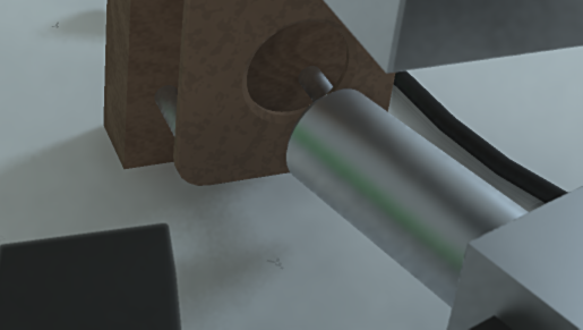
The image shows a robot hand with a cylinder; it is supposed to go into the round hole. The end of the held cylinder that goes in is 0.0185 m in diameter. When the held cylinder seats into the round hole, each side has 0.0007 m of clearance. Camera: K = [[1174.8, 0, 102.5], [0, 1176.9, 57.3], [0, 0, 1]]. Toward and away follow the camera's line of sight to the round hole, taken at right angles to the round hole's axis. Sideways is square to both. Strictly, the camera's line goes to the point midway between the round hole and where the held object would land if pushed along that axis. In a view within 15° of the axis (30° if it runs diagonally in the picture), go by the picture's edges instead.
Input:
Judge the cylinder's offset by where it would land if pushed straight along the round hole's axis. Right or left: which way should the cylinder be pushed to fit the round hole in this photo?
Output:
It should be pushed to the right.
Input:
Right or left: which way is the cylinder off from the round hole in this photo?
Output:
It's off to the left.
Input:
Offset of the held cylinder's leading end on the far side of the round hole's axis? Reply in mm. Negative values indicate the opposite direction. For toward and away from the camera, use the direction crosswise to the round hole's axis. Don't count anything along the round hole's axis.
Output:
3.8
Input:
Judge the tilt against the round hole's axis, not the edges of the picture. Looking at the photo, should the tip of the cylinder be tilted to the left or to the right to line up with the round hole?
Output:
To the right.
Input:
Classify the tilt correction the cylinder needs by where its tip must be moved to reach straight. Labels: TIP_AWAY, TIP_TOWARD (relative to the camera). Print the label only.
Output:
TIP_AWAY
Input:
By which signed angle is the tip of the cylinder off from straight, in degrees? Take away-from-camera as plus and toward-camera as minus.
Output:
-10.2°
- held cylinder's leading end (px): (320, 129)
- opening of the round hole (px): (300, 72)
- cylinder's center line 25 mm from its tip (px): (424, 209)
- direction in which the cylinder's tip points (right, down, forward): [-0.53, -0.47, 0.71]
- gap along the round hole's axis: 10.9 mm
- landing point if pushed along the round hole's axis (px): (295, 95)
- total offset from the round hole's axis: 4.9 mm
